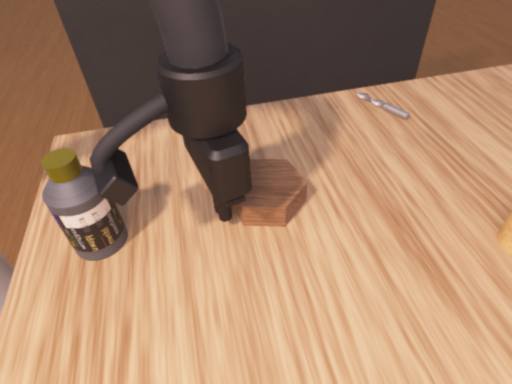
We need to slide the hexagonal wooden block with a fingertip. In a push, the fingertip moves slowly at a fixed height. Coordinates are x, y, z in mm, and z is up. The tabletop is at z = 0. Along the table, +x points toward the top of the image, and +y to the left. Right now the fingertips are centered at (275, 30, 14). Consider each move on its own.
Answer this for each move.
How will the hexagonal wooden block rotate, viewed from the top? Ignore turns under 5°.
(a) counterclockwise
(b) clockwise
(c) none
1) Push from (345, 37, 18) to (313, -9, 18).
c
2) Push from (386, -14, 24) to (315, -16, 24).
c
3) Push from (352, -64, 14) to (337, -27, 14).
a
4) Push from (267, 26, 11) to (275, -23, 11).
a
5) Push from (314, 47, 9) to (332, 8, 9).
b
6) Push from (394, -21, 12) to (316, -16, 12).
c
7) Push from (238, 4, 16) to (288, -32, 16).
a
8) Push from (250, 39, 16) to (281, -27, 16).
a
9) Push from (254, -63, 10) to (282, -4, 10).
b
